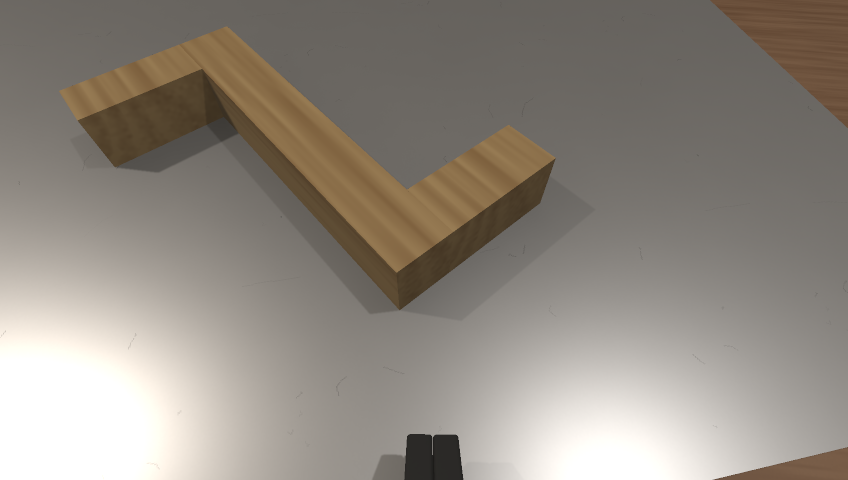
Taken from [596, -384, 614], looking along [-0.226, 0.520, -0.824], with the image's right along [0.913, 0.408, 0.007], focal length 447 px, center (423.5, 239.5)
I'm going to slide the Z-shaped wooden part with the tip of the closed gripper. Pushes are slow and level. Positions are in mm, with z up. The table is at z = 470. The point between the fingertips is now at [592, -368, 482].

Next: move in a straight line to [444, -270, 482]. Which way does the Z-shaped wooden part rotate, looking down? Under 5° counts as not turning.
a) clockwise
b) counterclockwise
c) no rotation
c

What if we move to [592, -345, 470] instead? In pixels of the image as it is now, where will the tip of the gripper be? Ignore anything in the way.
[460, 402]

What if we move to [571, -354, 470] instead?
[387, 400]

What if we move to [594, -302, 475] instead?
[511, 285]
